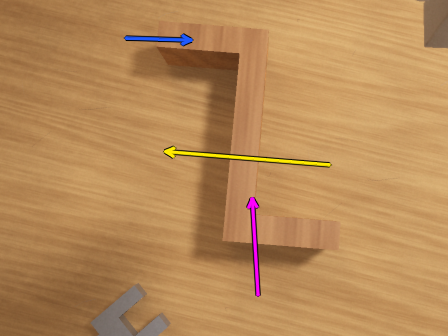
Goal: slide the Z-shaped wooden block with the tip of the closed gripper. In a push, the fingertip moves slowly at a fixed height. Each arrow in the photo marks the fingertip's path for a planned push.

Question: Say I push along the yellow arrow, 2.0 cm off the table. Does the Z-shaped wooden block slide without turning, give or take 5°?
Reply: No.

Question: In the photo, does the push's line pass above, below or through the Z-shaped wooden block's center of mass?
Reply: Below it

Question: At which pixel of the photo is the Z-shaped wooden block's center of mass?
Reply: (247, 137)

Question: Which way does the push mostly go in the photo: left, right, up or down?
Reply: left
